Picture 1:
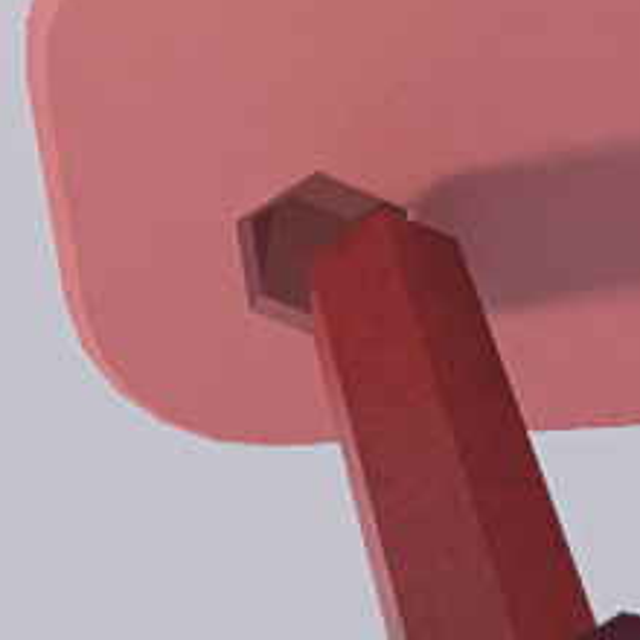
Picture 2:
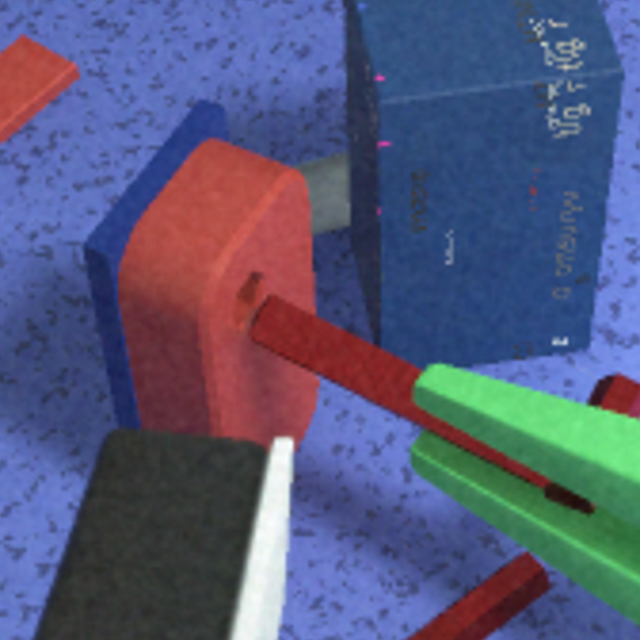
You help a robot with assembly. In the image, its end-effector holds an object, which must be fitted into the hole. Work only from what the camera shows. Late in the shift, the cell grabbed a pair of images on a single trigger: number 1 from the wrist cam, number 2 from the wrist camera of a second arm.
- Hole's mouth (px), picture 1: [333, 260]
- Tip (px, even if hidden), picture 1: [383, 280]
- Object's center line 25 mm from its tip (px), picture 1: [468, 560]
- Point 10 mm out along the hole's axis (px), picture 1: [323, 369]
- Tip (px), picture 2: [259, 316]
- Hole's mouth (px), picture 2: [248, 300]
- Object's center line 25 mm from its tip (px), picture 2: [386, 381]
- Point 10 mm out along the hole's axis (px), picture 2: [298, 321]
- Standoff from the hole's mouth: 2.2 mm
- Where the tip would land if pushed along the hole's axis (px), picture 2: [248, 312]
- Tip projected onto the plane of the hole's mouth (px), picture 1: [384, 258]

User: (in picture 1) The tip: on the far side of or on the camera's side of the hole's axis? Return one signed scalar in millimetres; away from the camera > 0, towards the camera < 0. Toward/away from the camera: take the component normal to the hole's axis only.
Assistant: -0.4

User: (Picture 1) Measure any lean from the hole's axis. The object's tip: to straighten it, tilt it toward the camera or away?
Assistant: Toward, by 4°.

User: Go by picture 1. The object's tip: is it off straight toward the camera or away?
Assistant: Away, by 4°.

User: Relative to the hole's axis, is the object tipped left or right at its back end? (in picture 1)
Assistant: Right

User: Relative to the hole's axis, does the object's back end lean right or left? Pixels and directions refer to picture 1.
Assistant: Right
